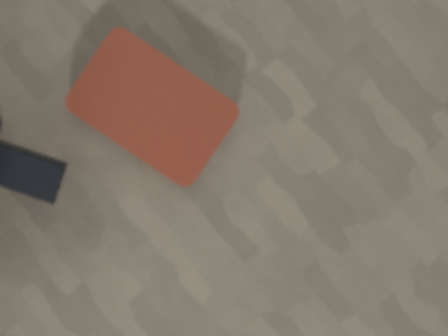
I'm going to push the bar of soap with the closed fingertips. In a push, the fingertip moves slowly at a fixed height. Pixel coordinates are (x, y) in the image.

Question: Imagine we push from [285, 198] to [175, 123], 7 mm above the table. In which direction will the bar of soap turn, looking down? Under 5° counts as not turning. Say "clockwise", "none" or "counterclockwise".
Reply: none
